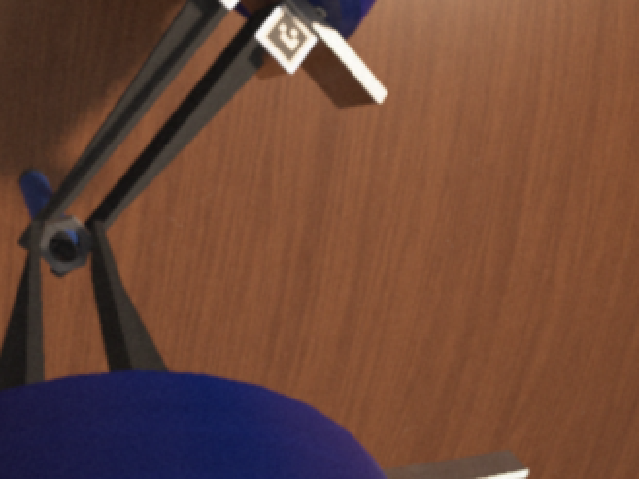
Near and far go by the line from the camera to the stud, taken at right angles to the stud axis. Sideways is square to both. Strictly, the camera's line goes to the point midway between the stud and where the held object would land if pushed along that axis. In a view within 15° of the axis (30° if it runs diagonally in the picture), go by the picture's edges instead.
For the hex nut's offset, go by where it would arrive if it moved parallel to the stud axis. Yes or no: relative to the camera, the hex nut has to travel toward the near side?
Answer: No
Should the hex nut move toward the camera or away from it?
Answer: away
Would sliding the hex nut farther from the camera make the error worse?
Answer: No
